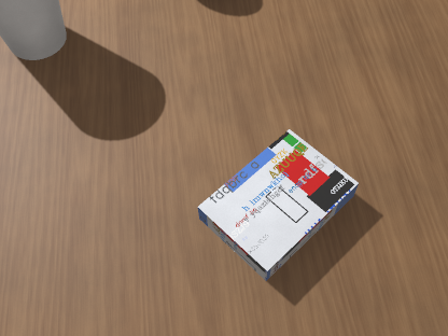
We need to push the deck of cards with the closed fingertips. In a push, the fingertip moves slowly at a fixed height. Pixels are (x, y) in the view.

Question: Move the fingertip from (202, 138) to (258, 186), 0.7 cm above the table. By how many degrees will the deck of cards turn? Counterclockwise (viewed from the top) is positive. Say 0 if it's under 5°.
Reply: 0
